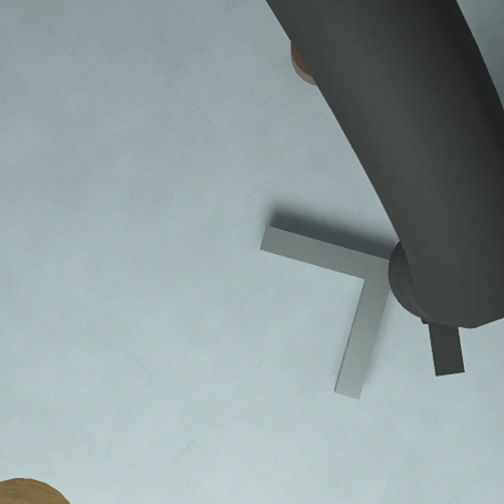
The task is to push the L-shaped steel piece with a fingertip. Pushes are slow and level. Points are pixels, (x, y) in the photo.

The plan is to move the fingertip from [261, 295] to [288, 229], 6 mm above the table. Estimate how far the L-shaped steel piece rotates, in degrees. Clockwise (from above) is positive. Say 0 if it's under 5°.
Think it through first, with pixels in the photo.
In the photo, it goes mostly up.
The center of mass is at [343, 294].
The push's line passes left of the center of mass.
Pushing up, left of the center of mass, turns it clockwise.
Answer: 24
